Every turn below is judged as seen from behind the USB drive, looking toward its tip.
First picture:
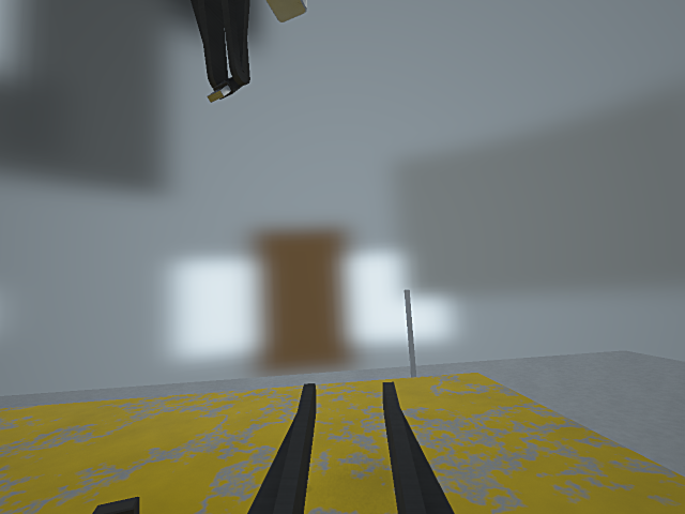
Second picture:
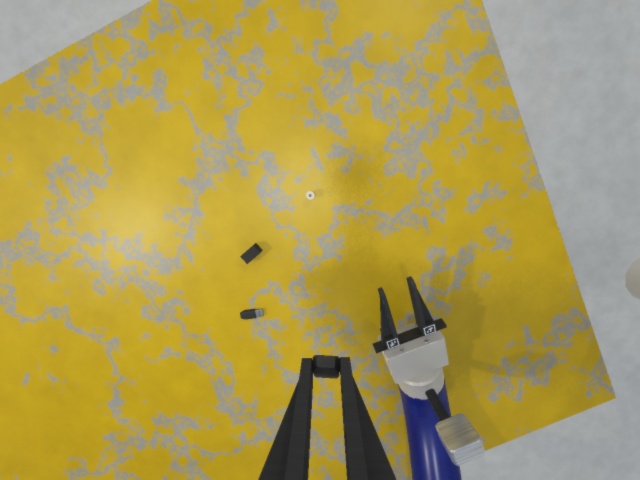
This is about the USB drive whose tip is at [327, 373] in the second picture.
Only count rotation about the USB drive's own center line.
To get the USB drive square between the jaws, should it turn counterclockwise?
yes
